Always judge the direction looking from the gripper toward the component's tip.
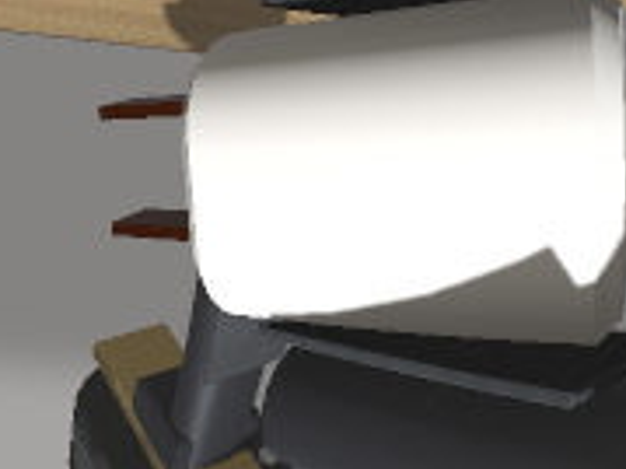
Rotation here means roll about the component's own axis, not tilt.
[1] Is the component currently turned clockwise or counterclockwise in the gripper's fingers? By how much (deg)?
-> 12° counterclockwise

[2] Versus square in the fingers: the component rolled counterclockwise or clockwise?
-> counterclockwise
